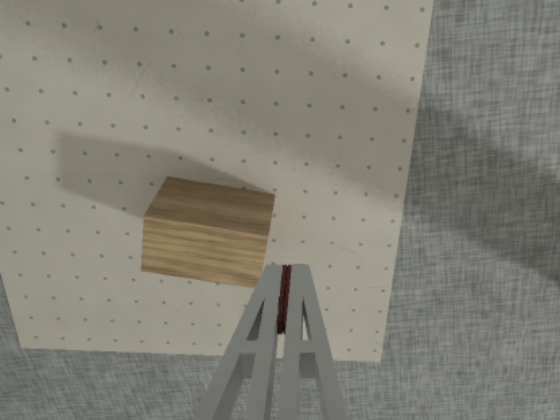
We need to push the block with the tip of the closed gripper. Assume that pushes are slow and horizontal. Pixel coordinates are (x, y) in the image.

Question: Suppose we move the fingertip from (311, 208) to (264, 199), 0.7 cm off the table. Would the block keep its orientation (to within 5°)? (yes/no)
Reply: no
